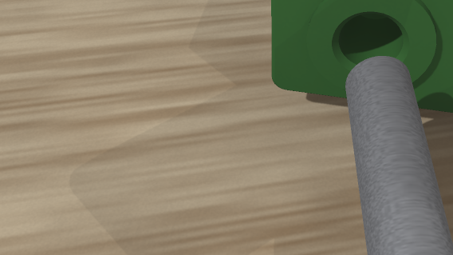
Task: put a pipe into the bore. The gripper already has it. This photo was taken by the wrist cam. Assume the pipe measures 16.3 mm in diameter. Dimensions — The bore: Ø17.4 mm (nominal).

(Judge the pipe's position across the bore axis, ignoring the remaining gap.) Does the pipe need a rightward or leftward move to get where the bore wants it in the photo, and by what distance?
Leftward, 3.0 mm

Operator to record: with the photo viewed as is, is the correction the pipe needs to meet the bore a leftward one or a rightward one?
Leftward

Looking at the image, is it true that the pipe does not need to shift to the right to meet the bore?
Yes

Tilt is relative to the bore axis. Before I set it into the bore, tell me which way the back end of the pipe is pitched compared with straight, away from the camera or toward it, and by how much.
Toward the camera by 3°

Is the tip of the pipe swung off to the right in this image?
No.

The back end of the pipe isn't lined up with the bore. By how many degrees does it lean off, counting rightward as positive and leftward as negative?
+11°

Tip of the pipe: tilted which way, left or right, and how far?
11° to the left
